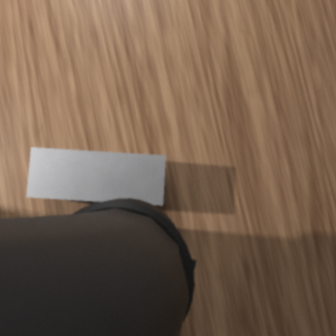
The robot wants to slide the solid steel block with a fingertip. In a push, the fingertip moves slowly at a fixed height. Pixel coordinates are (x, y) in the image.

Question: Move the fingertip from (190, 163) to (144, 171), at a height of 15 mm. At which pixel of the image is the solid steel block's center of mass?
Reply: (101, 177)

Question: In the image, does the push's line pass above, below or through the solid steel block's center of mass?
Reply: Through it

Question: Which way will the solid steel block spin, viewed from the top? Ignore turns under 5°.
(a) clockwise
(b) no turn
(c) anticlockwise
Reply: b
